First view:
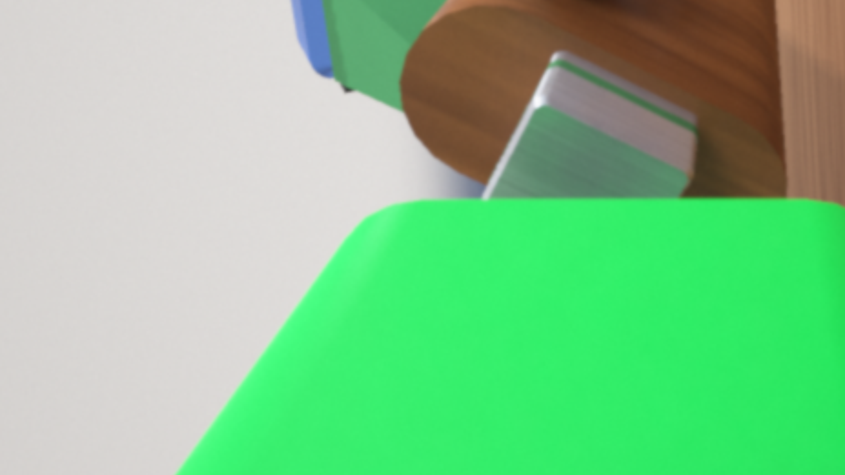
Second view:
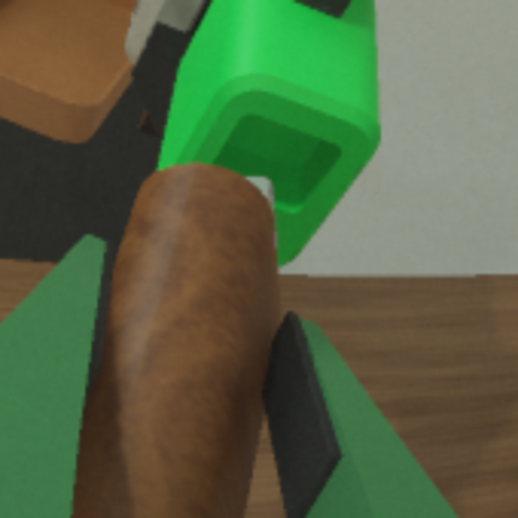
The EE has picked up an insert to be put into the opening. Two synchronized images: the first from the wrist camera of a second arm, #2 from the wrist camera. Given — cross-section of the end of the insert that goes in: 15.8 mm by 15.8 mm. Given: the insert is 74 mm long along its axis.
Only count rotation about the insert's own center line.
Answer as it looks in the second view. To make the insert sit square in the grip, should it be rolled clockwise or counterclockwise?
clockwise
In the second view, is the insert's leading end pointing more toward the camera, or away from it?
away
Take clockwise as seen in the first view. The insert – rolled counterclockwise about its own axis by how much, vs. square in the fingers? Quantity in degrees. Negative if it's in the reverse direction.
-28
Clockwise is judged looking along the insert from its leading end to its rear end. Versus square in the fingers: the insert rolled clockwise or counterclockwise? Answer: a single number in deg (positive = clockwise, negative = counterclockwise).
28
